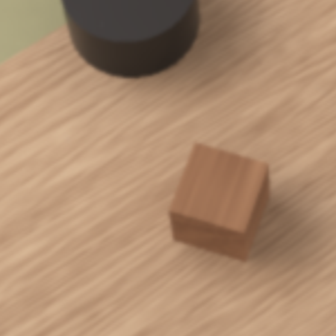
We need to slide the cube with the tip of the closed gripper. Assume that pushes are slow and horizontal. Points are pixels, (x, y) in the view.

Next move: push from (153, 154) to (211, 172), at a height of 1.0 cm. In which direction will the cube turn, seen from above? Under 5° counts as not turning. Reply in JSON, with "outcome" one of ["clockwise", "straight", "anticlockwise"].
{"outcome": "clockwise"}
